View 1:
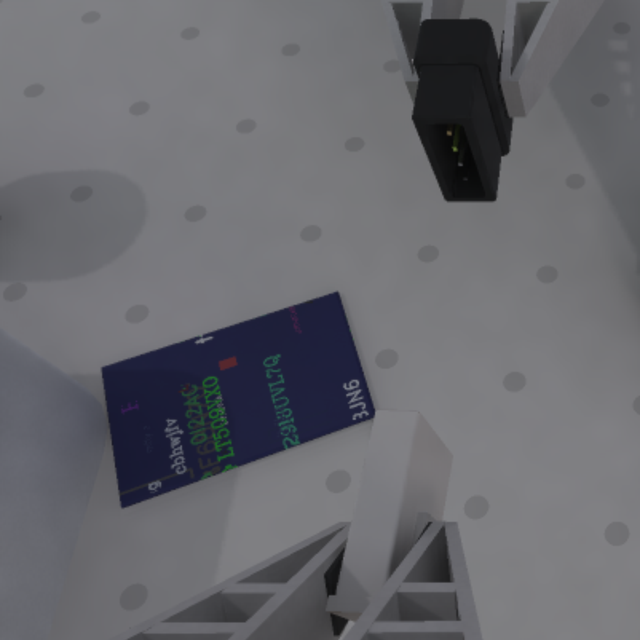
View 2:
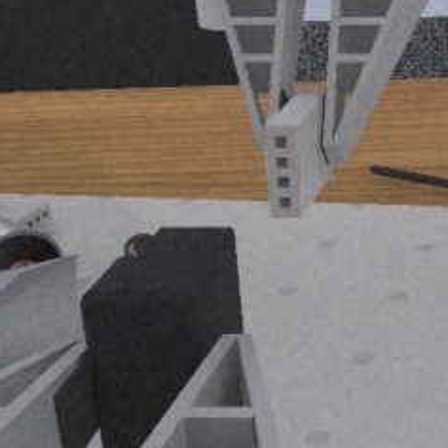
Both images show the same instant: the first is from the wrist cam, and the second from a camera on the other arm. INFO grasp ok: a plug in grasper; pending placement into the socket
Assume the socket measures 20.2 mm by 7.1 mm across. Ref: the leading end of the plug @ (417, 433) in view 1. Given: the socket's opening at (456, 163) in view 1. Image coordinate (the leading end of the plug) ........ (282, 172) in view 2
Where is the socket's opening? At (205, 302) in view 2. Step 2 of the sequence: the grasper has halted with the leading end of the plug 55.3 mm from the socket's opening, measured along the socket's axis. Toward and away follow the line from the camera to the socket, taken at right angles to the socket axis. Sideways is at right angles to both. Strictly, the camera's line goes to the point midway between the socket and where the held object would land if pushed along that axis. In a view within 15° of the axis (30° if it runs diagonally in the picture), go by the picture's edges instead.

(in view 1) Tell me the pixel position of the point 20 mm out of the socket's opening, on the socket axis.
(443, 250)
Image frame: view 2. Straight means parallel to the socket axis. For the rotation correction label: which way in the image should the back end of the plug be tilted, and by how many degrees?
Left, 3°
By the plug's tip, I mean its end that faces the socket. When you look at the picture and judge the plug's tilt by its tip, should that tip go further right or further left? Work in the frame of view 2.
The tip should go further right.
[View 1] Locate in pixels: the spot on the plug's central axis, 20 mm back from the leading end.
(392, 561)
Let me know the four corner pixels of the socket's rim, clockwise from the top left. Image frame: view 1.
(422, 124), (462, 123), (486, 197), (451, 197)
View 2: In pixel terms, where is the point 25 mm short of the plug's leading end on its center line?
(311, 138)
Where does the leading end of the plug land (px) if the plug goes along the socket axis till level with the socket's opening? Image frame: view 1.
(457, 161)
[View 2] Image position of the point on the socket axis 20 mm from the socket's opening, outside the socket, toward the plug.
(240, 246)
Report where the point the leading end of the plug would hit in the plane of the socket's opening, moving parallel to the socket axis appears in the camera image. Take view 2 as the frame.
(202, 298)
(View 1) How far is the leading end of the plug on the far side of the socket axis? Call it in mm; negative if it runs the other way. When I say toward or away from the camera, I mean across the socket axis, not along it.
-0.7
